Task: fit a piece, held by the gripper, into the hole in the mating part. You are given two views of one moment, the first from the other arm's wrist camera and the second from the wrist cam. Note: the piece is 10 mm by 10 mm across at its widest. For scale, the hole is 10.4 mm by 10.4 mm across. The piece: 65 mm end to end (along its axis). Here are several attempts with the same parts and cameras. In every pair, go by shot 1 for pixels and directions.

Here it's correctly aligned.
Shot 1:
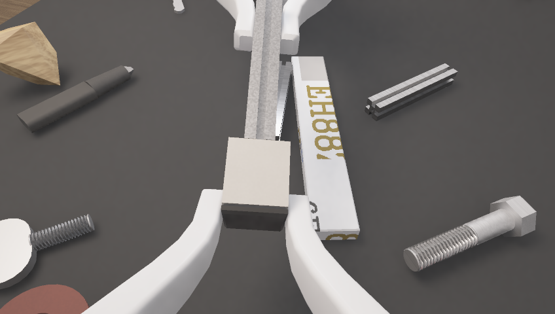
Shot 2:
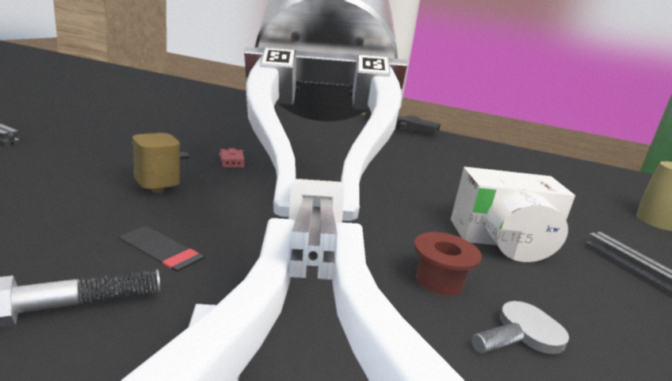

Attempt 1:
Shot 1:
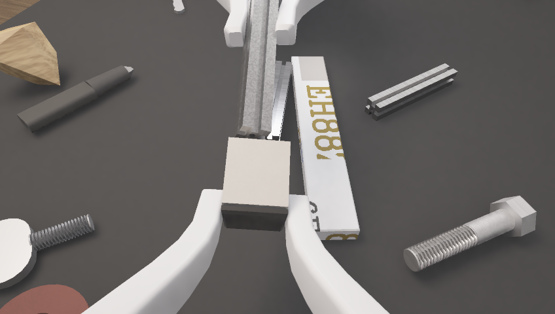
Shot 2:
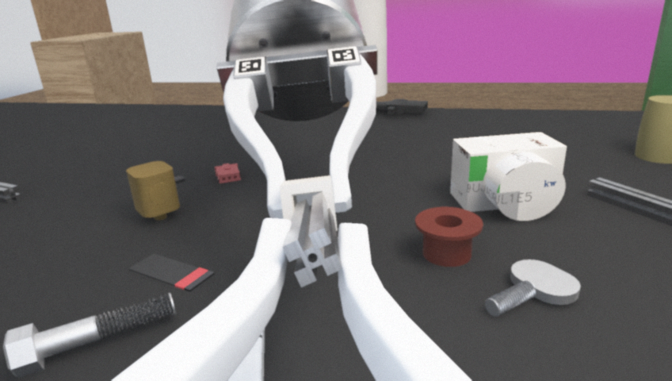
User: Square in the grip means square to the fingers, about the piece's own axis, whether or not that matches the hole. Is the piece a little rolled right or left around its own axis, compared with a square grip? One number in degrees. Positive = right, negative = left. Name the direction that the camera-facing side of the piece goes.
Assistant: +28
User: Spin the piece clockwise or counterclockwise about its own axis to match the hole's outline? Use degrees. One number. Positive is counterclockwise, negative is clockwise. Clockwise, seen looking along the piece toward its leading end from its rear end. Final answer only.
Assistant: -18
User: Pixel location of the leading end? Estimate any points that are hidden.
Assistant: (252, 135)
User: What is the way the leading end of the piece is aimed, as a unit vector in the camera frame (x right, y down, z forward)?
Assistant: [-0.04, 0.90, -0.43]

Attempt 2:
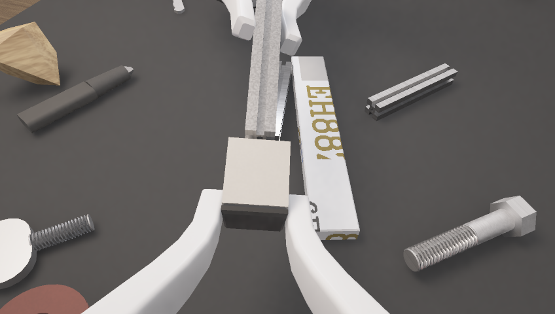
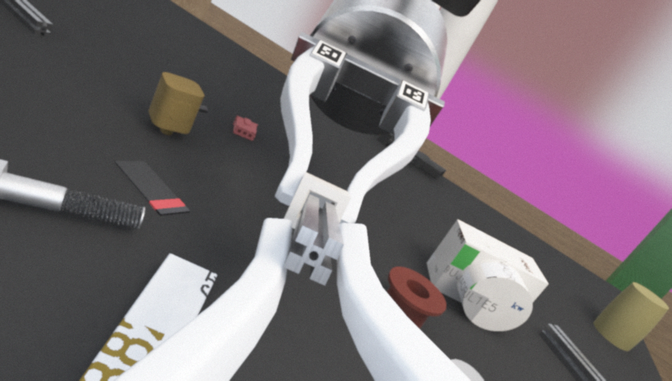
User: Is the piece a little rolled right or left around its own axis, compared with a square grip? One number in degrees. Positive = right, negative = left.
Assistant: -21
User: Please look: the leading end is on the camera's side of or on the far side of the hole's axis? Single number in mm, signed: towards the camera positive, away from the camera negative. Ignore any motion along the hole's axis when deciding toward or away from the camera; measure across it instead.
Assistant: -0.1
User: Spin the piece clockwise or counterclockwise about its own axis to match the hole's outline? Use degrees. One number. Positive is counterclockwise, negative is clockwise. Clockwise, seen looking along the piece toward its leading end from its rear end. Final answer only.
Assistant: 0
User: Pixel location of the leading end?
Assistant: (259, 137)
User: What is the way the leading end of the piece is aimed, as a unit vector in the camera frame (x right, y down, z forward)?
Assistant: [-0.04, 0.91, -0.41]

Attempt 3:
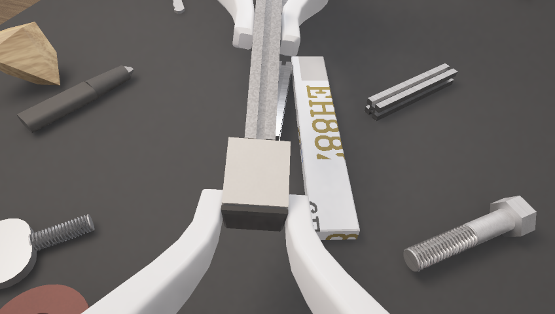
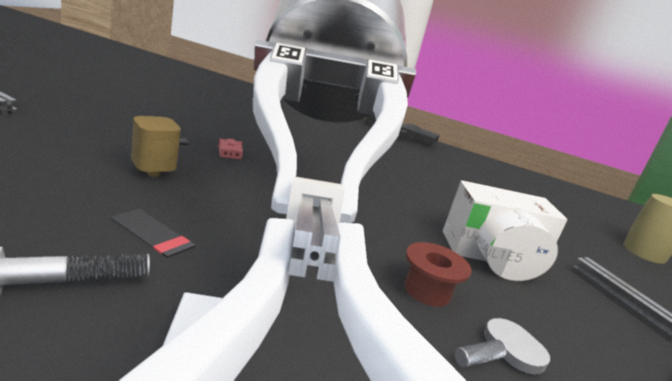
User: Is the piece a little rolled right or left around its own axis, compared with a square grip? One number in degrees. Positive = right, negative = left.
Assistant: -6
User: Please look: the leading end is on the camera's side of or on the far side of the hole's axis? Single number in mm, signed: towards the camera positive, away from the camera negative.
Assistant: +0.1
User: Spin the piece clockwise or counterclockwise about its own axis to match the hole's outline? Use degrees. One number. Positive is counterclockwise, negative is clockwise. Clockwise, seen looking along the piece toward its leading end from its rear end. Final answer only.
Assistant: 0
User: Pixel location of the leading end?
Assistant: (259, 145)
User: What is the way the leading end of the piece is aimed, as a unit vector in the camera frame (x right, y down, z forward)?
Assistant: [-0.04, 0.91, -0.41]

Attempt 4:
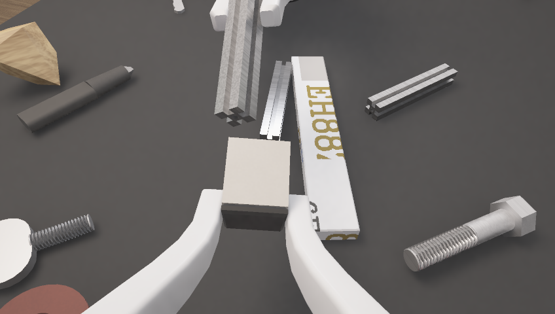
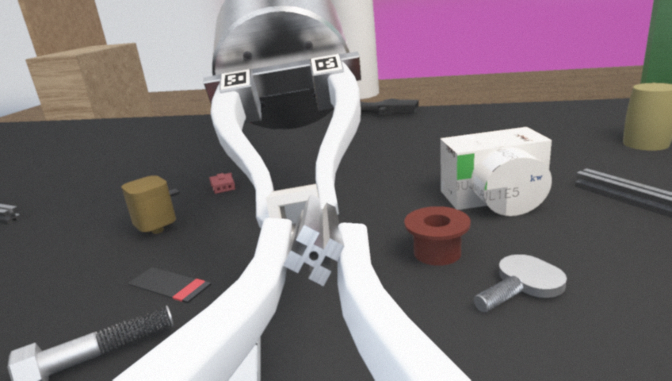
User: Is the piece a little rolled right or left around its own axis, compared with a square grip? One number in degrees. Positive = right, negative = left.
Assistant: -24
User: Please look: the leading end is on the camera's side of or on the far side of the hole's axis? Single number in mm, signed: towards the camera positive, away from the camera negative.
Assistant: +1.9
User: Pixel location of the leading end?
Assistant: (235, 117)
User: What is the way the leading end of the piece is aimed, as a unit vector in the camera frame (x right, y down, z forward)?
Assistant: [-0.04, 0.91, -0.41]

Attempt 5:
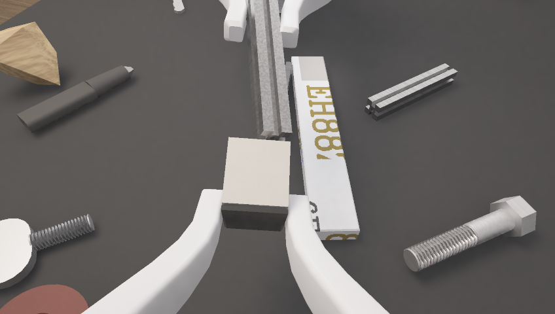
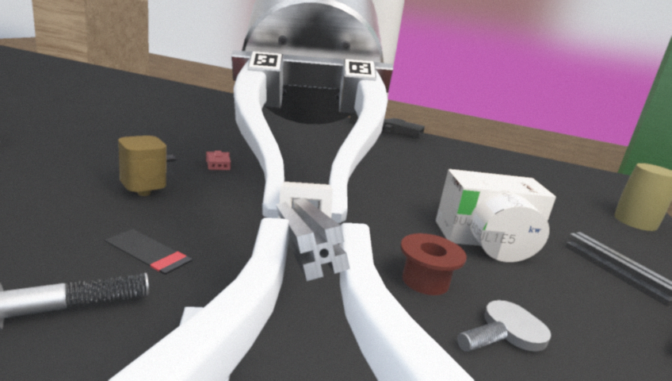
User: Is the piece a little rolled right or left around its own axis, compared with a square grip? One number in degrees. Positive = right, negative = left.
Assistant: +16
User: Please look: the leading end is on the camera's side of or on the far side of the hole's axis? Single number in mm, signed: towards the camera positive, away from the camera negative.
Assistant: +0.3
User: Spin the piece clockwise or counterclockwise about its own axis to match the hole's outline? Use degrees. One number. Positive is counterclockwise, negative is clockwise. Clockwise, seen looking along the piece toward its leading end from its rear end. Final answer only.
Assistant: -16
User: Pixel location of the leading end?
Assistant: (272, 138)
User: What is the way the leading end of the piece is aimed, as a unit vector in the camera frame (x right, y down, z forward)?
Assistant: [0.08, 0.92, -0.38]
